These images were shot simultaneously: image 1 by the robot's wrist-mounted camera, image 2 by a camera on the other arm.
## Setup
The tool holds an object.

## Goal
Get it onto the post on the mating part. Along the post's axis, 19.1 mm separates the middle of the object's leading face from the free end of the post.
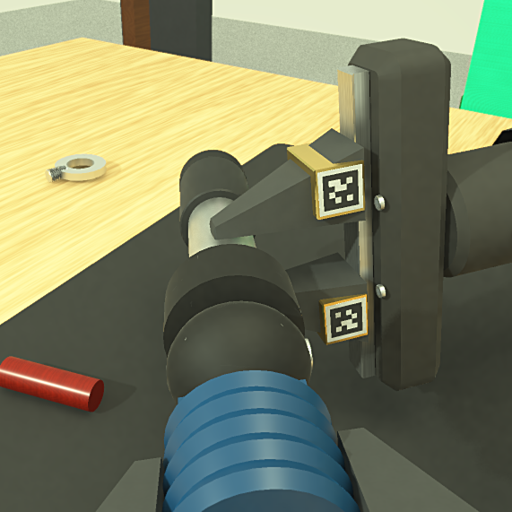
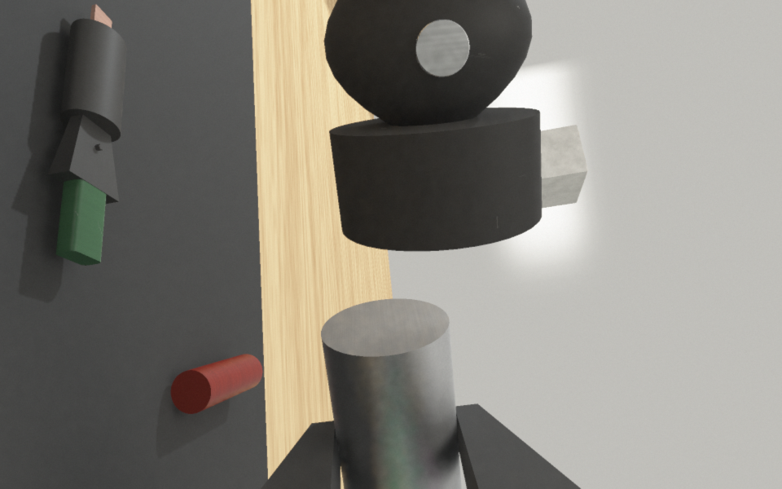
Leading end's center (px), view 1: [229, 301]
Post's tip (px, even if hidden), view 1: [229, 302]
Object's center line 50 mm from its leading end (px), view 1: [247, 429]
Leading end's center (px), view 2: [440, 219]
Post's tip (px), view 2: [384, 324]
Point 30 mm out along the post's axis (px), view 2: [367, 166]
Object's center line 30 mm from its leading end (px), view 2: [426, 41]
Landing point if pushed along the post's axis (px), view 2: [447, 317]
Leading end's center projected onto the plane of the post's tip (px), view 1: [225, 268]

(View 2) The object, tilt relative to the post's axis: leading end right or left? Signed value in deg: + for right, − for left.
0

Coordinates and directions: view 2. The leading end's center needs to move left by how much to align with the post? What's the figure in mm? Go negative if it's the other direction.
+12

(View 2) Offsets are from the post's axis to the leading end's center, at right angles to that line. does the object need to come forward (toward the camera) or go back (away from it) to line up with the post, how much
forward, 1 mm

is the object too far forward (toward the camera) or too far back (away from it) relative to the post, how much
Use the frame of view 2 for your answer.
too far back, 1 mm
